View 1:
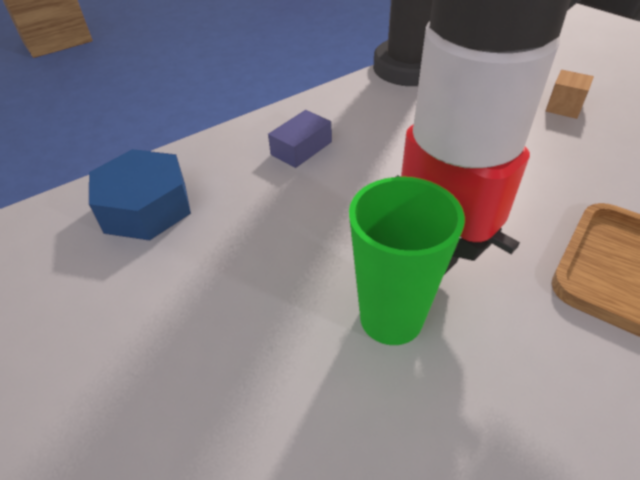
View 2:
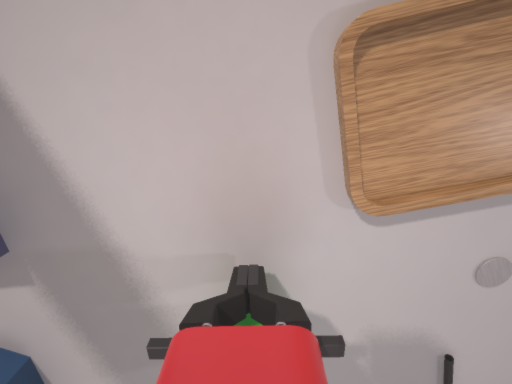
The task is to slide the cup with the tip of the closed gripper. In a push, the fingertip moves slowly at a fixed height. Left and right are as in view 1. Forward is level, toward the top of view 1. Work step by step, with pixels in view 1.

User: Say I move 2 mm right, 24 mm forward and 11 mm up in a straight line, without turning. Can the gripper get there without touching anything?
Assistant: Path of the gripper's tip: (438, 262) to (437, 228)
Height above the table: 15 mm to 26 mm
Nothing is in the way.
Answer: Yes.
